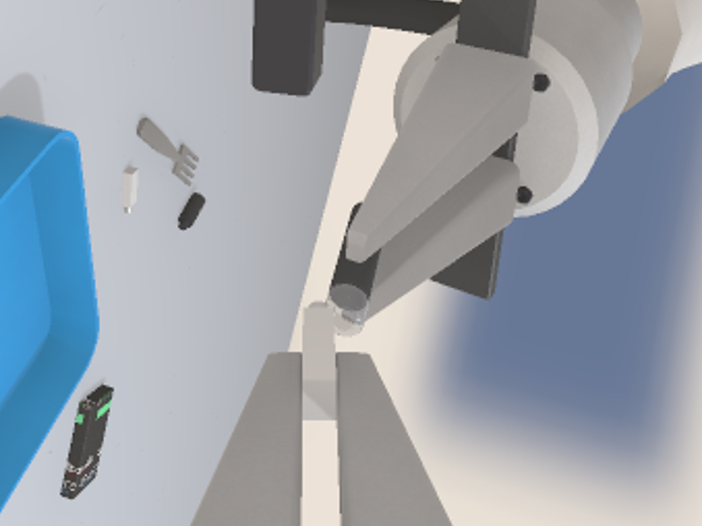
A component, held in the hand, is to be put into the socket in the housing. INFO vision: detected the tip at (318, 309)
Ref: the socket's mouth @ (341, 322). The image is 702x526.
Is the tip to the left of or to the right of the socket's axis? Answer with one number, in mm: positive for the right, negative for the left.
-5
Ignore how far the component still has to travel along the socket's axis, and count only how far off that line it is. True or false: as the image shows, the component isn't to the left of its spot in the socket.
False
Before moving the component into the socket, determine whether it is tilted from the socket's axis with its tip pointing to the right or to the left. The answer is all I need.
left
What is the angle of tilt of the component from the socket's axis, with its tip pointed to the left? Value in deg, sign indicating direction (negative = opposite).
10
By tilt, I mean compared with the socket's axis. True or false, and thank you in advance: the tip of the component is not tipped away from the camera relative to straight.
False
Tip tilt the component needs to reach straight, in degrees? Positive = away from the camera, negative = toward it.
-16°
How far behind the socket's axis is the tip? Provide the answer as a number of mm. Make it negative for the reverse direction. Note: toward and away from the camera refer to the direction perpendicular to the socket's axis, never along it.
-5
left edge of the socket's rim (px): (331, 319)
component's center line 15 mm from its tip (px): (318, 359)
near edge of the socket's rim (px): (344, 315)
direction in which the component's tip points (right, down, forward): [0.04, -0.28, 0.96]
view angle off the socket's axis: 48 degrees
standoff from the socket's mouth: 3 mm
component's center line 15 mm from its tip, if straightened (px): (299, 374)
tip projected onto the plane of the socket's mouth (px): (322, 297)
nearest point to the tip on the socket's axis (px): (338, 335)
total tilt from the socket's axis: 19 degrees
